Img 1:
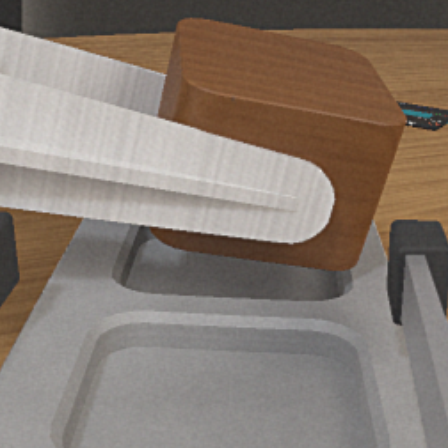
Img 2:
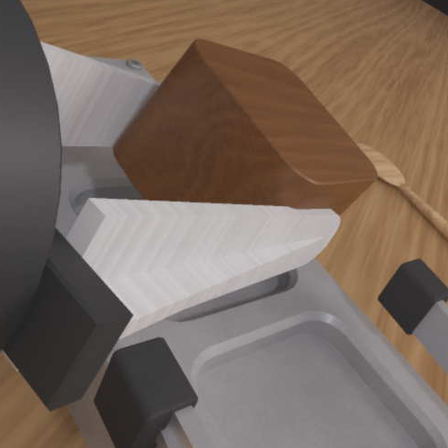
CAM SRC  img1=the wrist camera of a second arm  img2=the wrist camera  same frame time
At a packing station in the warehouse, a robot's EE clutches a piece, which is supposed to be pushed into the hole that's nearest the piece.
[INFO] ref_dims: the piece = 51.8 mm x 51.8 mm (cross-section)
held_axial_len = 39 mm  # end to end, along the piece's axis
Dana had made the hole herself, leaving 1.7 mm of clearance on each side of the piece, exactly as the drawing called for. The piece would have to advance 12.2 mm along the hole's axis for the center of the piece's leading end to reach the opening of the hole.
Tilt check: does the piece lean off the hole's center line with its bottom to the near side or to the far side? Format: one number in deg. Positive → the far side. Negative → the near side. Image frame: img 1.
9
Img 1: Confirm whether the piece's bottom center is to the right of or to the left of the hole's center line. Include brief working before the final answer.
Bottom at (248,206), hole at (234,249)
Gap along the axis ≈ 12.2 mm
Pushed straight in, it lands at (245,250)
Its miss has a component of 11.4 px right
Scale that way ≈ 3.83 px/mm
Offset = 11.4 / 3.83 = 3.0 mm
Final answer: Right
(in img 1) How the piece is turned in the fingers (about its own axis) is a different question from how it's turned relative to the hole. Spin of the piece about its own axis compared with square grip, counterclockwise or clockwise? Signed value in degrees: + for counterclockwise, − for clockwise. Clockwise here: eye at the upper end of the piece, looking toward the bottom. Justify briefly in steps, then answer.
Across its bottom, its midline runs from (148,191) to (343,221)
Square in the fingers, that would run from (148,190) to (343,222)
So it's rolled about 1° counterclockwise
Final answer: 1
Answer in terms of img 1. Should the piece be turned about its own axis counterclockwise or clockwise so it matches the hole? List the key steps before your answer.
Across its bottom, its midline runs from (148,191) to (343,221)
Matched to the hole, that would run from (149,184) to (345,228)
So it's rolled about 9° counterclockwise
Final answer: Clockwise
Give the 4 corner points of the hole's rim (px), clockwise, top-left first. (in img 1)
(143,209), (331,219), (349,299), (113,288)
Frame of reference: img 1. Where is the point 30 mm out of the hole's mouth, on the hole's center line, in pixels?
(239,138)
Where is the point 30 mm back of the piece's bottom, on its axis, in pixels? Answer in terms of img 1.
(276,100)
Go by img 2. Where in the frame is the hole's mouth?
(190,235)
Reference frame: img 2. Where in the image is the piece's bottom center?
(212,204)
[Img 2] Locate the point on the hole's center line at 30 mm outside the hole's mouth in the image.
(227,158)
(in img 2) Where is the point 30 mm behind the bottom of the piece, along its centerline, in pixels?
(274,135)
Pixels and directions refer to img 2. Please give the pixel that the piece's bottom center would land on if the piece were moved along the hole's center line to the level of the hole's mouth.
(198,234)
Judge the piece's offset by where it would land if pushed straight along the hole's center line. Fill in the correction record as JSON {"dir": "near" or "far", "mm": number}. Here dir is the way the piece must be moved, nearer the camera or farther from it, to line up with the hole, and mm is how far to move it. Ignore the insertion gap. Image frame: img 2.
{"dir": "near", "mm": 2.2}
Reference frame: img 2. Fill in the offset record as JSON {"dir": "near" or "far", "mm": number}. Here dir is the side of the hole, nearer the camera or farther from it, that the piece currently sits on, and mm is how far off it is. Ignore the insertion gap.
{"dir": "far", "mm": 2.2}
